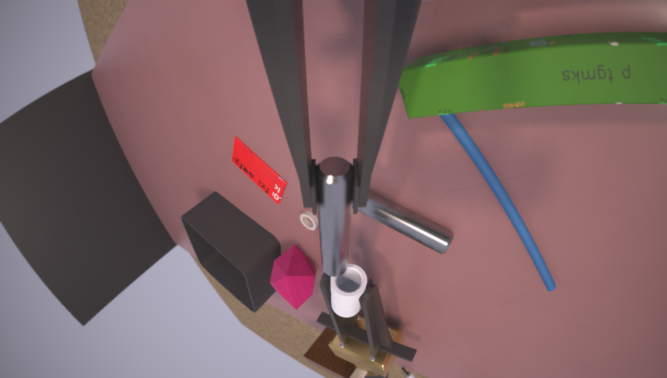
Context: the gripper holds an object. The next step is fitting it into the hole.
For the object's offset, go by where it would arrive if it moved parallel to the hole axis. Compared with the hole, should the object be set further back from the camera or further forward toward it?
Further forward
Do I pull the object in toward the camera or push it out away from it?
Pull it in toward the camera, 4.8 mm.
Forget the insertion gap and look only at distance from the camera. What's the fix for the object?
Move it toward the camera.
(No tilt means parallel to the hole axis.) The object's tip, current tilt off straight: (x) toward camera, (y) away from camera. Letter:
x
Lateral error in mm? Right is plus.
-9.2 mm
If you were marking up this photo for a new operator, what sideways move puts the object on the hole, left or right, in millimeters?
Right, 9.2 mm
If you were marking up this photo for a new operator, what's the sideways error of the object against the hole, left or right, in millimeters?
Left, 9.2 mm
